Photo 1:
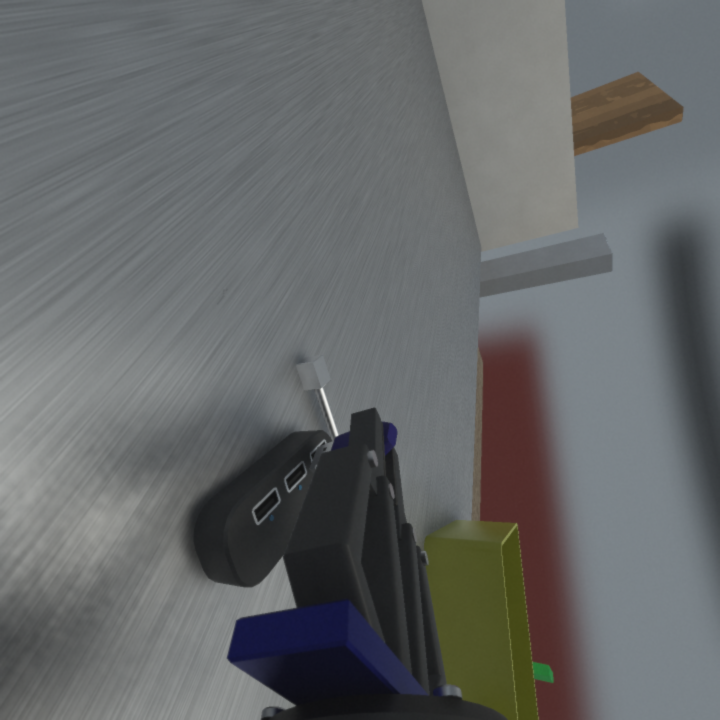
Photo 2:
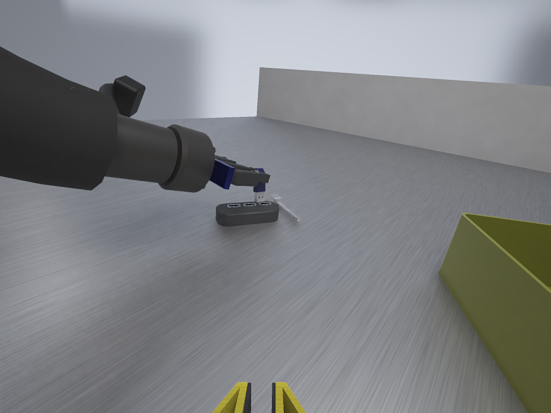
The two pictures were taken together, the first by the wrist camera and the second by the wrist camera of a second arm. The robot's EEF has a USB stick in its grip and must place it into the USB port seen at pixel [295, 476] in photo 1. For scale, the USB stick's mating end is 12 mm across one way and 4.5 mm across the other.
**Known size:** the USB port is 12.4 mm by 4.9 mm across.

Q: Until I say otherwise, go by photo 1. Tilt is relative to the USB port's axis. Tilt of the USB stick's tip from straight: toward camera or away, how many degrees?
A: Away, 8.2°

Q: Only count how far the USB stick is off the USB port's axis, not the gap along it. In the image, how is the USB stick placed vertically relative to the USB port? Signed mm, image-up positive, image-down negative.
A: +6.1 mm

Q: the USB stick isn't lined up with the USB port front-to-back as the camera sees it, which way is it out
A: back, away from the camera

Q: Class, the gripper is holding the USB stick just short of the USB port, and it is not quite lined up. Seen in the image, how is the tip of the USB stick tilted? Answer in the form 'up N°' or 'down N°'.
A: down 13.5°

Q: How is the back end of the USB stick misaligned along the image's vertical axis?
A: Tilted up

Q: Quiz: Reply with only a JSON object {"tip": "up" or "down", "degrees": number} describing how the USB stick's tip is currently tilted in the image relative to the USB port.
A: {"tip": "down", "degrees": 13.5}

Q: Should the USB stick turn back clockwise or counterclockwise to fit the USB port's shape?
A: clockwise

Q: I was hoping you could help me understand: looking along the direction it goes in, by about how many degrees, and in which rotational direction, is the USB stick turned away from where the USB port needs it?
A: 21.9° counterclockwise
